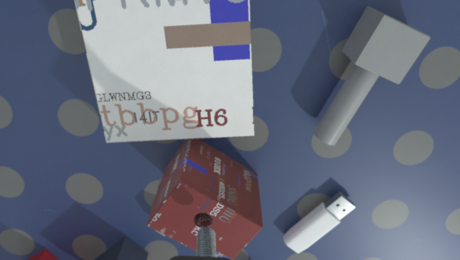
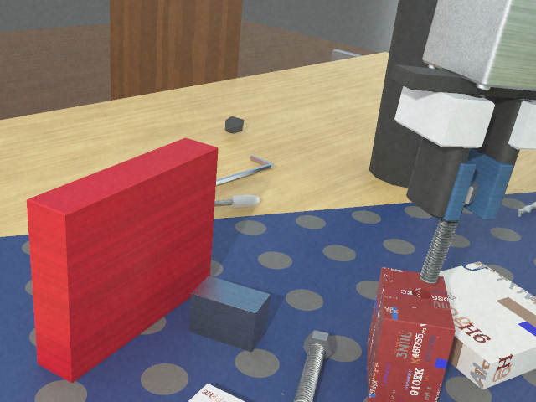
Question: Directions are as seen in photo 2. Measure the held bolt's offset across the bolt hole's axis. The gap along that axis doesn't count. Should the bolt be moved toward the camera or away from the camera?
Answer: away from the camera
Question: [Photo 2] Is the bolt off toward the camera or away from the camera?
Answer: toward the camera
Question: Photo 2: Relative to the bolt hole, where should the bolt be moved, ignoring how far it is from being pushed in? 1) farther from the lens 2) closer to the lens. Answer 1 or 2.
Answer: 1
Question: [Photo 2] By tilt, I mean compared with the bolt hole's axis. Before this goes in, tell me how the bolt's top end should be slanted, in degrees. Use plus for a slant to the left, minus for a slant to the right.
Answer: +6°
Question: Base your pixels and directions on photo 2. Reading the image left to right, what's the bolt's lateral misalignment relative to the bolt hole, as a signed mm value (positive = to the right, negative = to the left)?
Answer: +1.3 mm
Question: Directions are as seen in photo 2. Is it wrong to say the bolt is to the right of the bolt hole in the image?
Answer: No
